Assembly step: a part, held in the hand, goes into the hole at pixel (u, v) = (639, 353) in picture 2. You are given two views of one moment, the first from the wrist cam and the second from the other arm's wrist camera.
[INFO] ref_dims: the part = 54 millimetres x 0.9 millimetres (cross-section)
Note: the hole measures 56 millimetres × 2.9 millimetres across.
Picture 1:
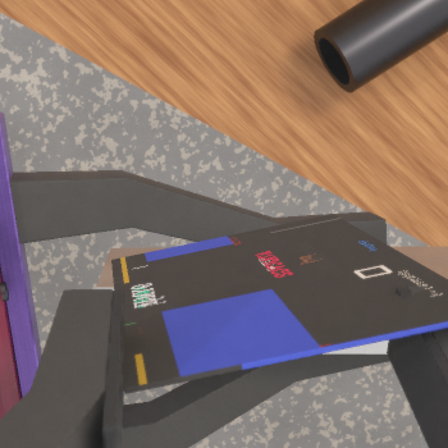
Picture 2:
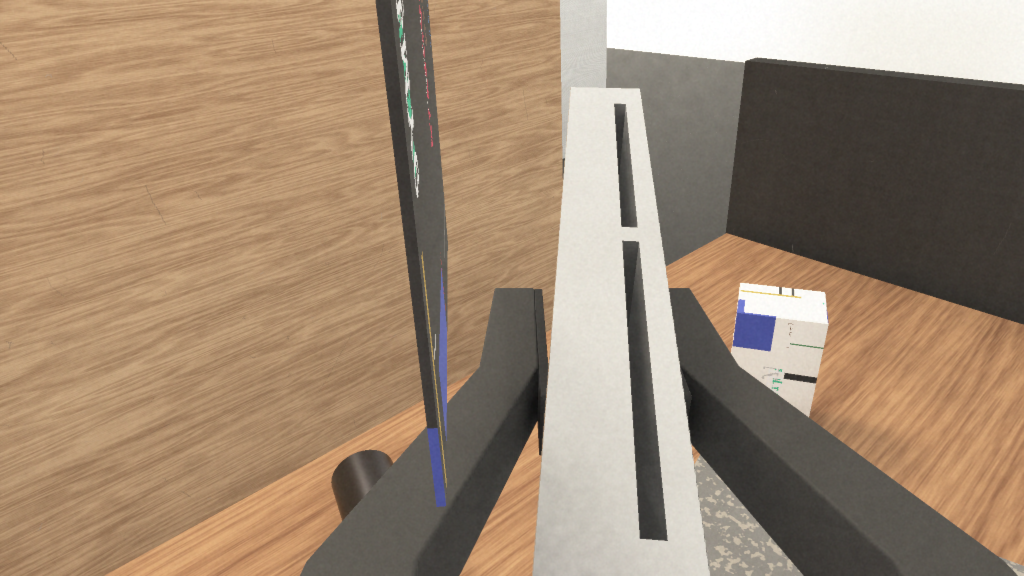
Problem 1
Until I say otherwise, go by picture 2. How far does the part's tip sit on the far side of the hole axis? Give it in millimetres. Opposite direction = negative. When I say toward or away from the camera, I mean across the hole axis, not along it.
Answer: -4.0
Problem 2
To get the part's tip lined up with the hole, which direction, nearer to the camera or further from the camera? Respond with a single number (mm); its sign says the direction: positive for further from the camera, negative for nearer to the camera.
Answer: 4.0
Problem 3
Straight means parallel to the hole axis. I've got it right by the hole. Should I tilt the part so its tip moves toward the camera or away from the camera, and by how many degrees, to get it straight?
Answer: Tip away from the camera, 6°
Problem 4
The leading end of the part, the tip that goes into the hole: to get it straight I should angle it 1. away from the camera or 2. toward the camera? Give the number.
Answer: 1
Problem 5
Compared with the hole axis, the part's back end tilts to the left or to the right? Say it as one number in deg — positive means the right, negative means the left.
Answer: -1
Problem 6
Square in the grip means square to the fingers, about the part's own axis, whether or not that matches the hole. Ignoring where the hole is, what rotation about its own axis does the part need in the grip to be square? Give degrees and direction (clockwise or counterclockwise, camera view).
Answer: 10° clockwise
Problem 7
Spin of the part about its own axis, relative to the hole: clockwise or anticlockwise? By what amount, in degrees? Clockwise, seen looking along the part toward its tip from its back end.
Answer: 10° anticlockwise
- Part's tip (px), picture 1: (222, 238)
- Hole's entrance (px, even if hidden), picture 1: (240, 334)
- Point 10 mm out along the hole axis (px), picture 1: (243, 347)
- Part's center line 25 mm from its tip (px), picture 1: (239, 260)
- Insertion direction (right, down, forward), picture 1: [0.06, -0.27, 0.96]
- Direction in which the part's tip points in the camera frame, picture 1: [-0.04, -0.25, 0.97]
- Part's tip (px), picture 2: (443, 339)
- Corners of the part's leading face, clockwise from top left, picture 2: (442, 246), (447, 246), (446, 495), (437, 496)
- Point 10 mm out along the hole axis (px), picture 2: (647, 296)
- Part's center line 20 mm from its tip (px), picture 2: (430, 196)
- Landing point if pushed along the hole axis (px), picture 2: (446, 369)
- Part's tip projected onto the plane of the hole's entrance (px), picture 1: (221, 234)
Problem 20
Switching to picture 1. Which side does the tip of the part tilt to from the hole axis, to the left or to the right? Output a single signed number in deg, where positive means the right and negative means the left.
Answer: -6
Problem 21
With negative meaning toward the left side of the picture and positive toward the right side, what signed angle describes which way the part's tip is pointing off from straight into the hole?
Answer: -6°
